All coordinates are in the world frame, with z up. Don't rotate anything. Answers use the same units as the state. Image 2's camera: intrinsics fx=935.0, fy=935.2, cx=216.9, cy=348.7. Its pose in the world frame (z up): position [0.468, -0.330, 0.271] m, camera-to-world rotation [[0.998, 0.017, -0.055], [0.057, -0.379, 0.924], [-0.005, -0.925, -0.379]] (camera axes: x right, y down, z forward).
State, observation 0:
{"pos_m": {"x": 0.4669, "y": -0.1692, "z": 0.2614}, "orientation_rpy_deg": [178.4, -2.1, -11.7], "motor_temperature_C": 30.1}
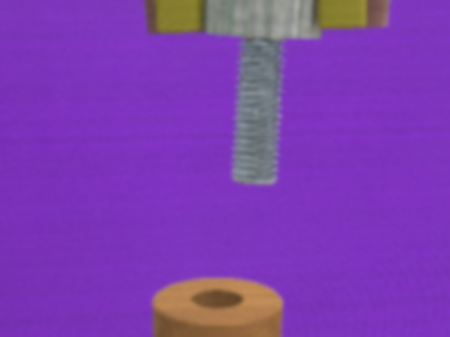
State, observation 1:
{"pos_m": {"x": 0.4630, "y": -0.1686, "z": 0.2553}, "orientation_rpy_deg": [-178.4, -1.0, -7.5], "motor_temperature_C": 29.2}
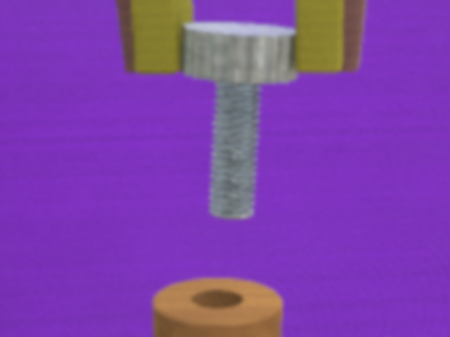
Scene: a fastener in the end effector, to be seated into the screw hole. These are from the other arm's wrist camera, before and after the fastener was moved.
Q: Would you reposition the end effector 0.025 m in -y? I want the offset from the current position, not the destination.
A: {"x": 0.0000, "y": -0.0250, "z": 0.0000}
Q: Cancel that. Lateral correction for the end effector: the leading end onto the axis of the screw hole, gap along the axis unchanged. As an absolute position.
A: {"x": 0.4612, "y": -0.1796, "z": 0.2550}
